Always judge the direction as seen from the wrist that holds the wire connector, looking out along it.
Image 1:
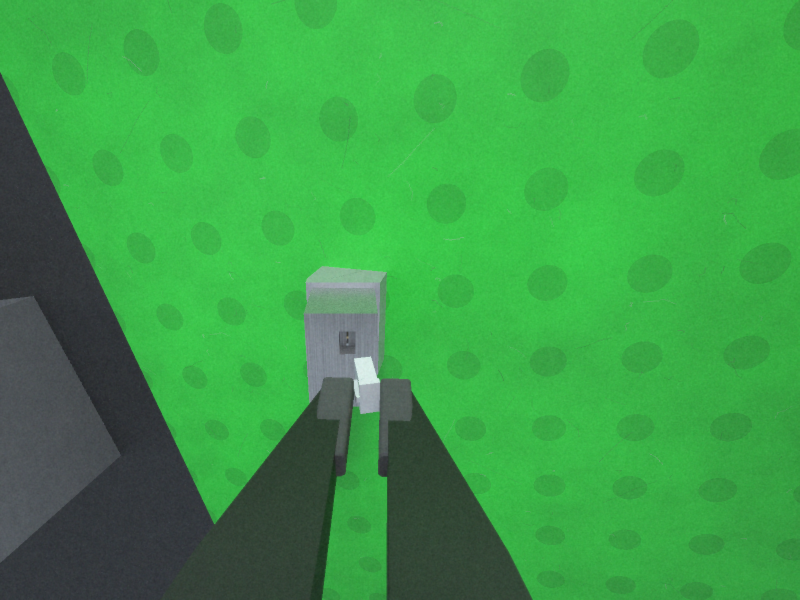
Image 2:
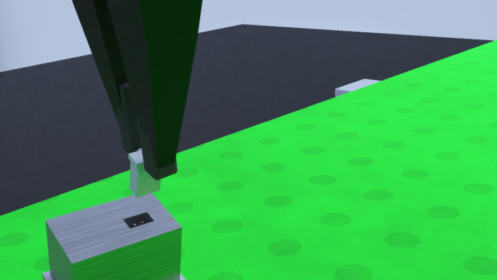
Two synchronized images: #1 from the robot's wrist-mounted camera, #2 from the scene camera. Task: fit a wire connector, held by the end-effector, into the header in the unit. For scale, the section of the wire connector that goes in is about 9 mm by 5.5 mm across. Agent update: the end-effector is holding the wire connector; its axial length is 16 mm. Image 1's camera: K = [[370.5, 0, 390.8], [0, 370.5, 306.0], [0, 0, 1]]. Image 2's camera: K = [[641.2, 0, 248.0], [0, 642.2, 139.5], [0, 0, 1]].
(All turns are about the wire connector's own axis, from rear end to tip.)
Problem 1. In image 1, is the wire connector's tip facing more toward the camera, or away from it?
away
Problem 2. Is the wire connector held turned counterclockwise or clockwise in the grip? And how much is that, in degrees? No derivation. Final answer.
2 degrees counterclockwise
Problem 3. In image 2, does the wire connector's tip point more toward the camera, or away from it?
away
